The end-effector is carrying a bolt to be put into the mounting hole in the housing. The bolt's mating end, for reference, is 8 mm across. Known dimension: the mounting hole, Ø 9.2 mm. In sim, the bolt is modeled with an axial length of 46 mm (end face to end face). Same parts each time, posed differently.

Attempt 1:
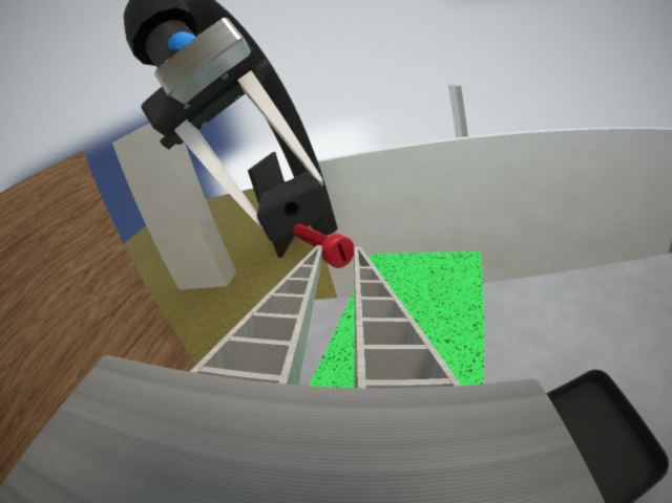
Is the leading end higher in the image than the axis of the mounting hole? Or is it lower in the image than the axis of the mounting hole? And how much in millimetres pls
Lower, 10 mm

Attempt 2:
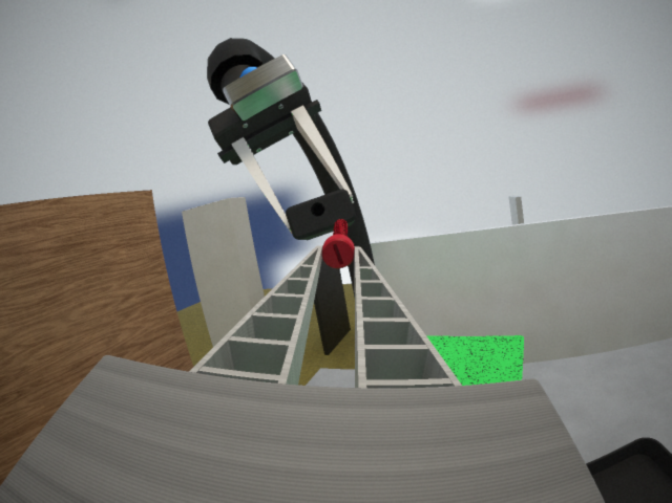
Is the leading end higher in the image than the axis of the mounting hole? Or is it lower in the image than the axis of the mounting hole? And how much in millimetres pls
Lower, 11 mm
